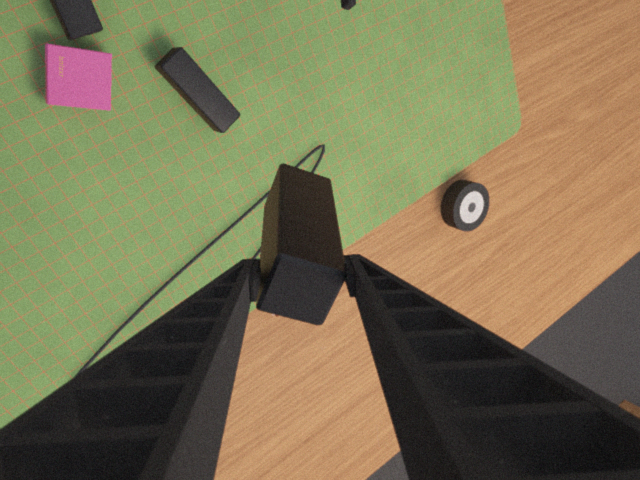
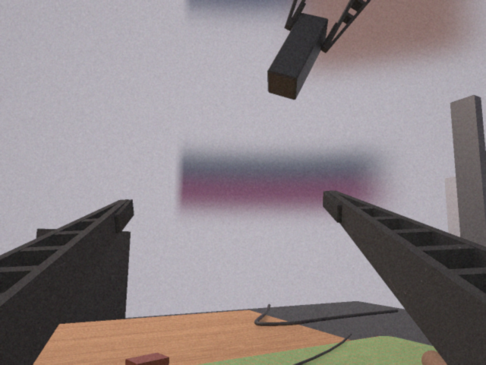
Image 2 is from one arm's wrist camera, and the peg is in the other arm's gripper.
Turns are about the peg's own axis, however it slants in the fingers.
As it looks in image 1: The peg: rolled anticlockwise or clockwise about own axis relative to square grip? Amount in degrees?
22 degrees clockwise
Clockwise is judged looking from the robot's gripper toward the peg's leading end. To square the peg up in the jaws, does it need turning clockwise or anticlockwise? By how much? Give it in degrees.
22 degrees anticlockwise
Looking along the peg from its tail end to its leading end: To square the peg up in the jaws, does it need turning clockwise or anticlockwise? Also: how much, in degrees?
22 degrees anticlockwise
